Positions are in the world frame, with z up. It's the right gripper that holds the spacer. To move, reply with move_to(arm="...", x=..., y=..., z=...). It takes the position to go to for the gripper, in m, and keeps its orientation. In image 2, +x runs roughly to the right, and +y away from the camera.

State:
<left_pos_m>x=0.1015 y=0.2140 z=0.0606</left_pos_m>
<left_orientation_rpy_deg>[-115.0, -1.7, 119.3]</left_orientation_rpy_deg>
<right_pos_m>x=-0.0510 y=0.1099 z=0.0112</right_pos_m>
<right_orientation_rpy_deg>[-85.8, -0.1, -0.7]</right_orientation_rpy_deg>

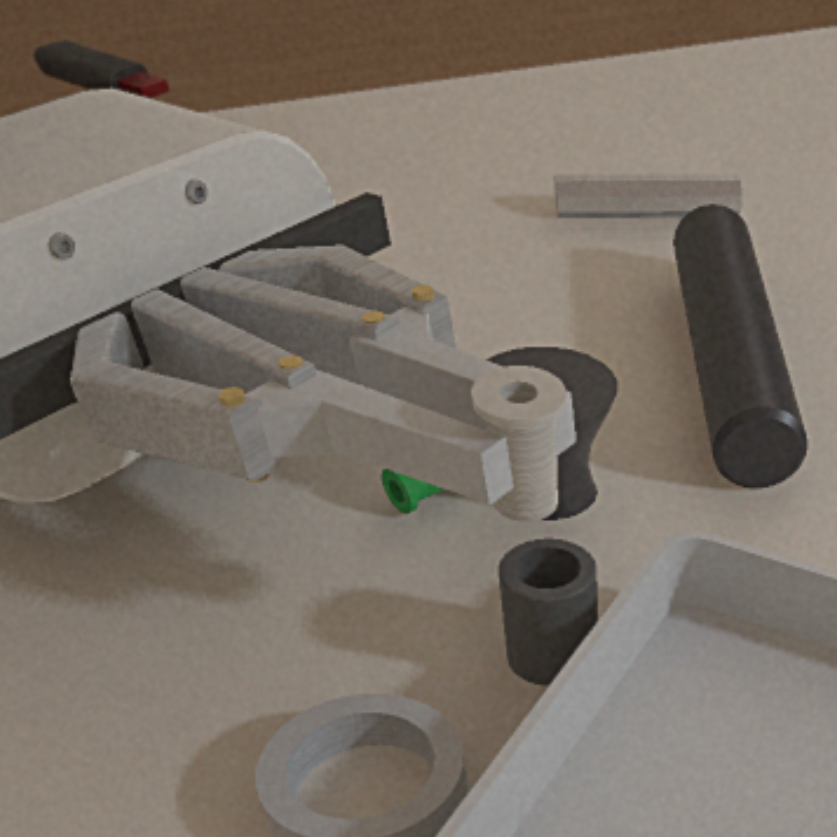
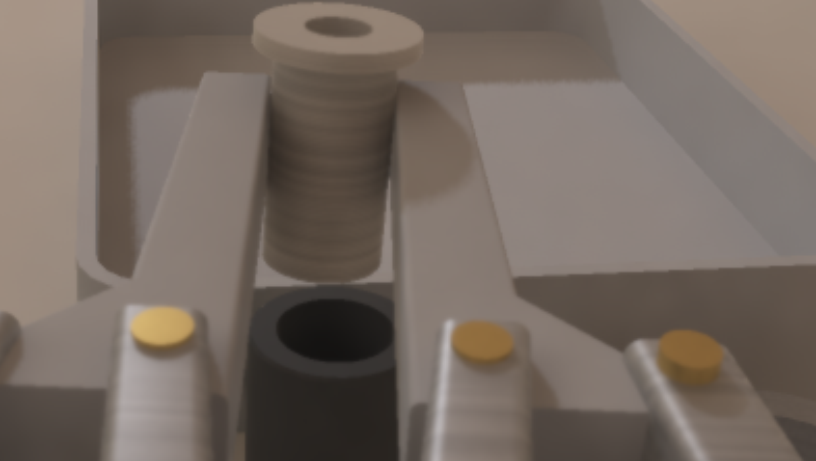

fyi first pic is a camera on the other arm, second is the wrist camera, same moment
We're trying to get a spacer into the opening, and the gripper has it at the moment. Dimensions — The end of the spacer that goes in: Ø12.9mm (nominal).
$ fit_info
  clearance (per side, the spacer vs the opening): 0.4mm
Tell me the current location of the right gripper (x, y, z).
x=-0.0510 y=0.1099 z=0.0112
